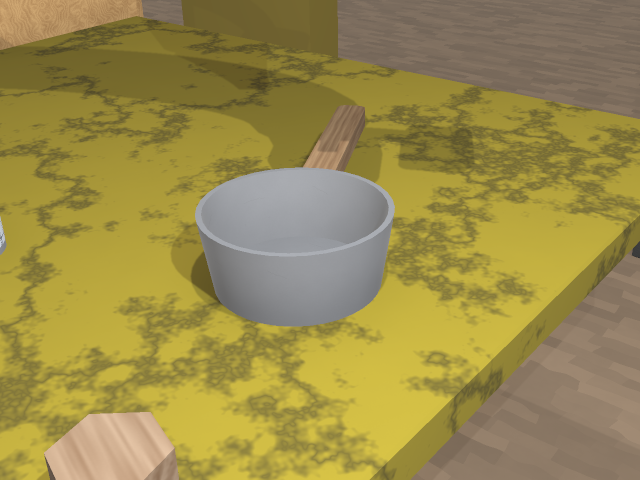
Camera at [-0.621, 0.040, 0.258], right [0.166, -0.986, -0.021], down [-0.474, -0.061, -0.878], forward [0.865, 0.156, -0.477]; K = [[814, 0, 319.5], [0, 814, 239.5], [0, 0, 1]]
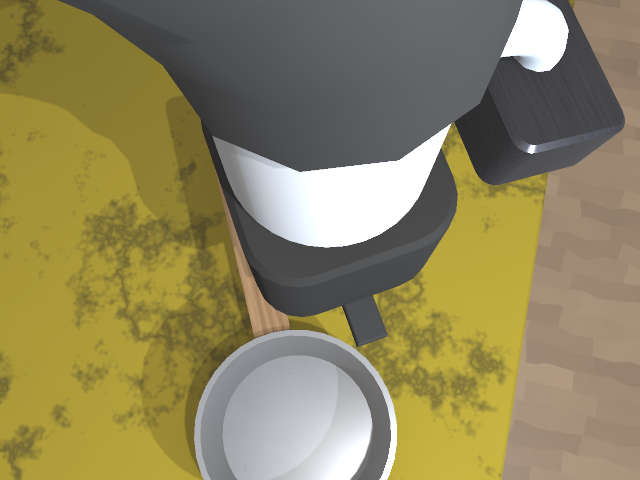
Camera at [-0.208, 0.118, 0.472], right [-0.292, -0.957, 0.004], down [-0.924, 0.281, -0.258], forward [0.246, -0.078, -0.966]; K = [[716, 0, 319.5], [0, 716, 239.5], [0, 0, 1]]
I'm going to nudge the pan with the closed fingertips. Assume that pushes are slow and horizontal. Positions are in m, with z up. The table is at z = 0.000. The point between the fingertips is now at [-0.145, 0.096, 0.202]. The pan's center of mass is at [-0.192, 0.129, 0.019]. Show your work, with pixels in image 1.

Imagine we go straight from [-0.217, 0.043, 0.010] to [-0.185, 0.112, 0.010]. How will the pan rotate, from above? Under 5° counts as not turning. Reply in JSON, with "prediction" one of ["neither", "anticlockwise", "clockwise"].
Center of mass: [301, 242]
Path: [440, 285] to [330, 250]
Looking along the push, its line passes 0.014 m right of the center of mass.
Pushing on the right turns it counterclockwise.
Answer: {"prediction": "anticlockwise"}
